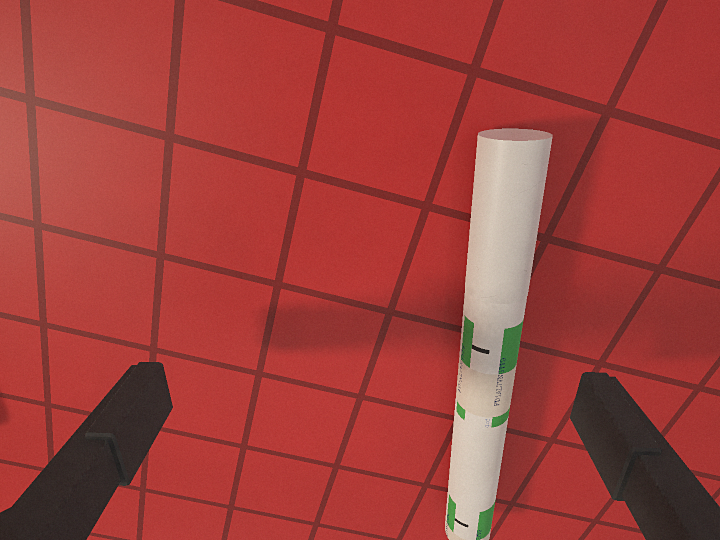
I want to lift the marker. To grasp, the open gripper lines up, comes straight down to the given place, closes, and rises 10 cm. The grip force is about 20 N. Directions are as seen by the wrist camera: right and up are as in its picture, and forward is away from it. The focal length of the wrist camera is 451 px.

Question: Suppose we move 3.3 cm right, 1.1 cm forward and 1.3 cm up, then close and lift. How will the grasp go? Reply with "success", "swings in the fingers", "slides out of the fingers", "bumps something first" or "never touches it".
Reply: success

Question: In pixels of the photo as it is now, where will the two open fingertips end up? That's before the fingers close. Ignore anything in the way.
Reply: [302, 329] and [675, 336]

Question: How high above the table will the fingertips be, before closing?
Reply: 0.7 cm

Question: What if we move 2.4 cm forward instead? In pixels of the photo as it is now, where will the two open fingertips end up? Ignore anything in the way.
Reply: [201, 364] and [537, 372]

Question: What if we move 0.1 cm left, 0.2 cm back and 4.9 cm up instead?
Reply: [160, 197] and [573, 202]

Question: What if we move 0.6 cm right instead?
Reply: [190, 385] and [596, 395]

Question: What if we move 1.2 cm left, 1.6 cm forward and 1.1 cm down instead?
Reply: [153, 410] and [508, 419]

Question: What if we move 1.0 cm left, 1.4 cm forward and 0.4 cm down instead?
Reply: [155, 386] and [516, 395]

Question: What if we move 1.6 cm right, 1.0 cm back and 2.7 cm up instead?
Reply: [216, 283] and [661, 292]
